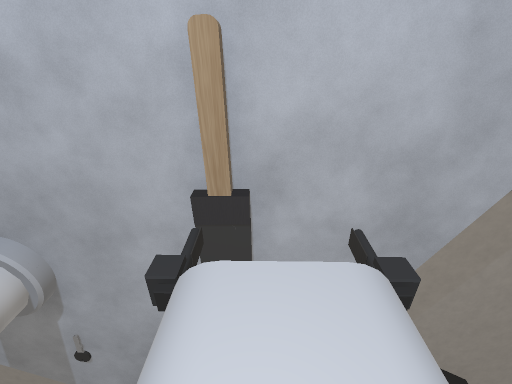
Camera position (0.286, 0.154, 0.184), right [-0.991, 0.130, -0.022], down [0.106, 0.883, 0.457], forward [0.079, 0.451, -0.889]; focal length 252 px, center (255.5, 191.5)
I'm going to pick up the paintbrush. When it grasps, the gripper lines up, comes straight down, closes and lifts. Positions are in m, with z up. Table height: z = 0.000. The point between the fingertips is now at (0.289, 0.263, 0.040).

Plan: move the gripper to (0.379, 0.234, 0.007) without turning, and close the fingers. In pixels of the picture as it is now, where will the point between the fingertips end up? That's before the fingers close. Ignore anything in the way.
(157, 191)

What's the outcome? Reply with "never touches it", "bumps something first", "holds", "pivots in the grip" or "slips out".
bumps something first
